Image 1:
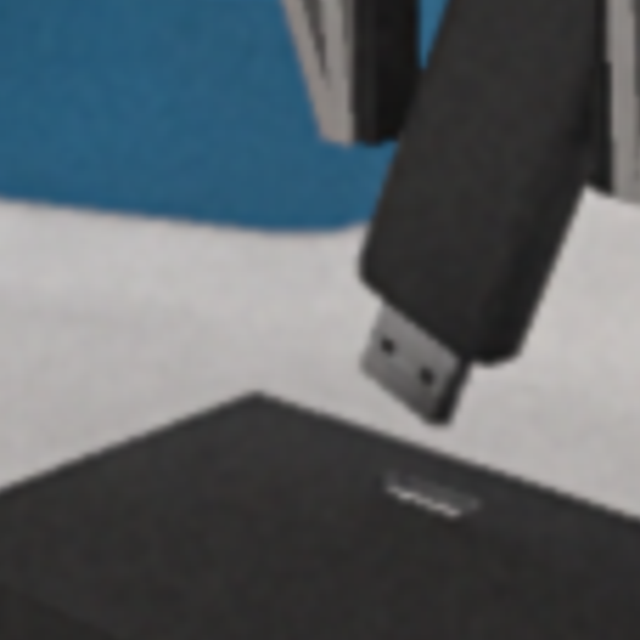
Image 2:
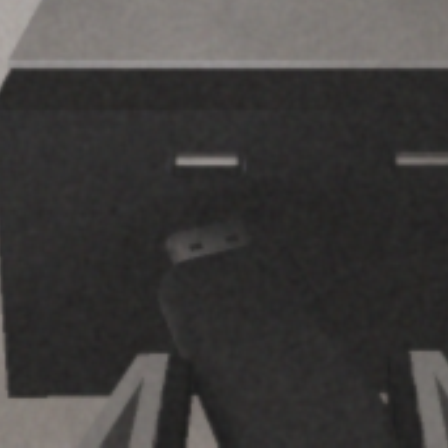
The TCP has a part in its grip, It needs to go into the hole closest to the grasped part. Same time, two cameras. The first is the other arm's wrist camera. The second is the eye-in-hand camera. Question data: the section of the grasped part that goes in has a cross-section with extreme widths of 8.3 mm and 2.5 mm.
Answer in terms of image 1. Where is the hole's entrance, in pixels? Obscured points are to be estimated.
(426,492)
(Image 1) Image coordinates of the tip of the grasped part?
(404,396)
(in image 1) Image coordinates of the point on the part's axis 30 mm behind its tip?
(546,14)
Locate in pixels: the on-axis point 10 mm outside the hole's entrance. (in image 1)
(427,359)
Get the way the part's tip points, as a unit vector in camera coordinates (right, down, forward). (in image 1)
[-0.26, 0.85, 0.46]
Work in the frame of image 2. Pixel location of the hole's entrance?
(206,165)
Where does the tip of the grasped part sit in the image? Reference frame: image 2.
(204,235)
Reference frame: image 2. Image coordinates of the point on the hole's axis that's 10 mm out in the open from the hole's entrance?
(198,220)
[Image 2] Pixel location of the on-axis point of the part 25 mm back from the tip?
(290,402)
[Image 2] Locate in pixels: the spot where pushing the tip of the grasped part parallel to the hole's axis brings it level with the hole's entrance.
(210,189)
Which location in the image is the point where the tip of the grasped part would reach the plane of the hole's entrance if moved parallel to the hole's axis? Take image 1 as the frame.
(403,506)
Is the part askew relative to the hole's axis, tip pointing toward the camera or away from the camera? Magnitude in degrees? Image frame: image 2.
away, 4°
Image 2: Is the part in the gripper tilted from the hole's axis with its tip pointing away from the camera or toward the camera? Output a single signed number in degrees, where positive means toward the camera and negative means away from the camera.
-4
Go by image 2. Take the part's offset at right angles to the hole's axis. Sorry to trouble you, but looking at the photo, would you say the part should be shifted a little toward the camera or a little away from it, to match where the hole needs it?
toward
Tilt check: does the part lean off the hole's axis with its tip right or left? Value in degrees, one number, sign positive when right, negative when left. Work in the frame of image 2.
-21
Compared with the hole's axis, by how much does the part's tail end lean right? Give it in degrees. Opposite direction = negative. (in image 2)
+21
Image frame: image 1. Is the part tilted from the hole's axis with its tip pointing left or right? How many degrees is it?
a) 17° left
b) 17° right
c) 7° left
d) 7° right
a
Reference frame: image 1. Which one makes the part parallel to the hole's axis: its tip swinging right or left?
right
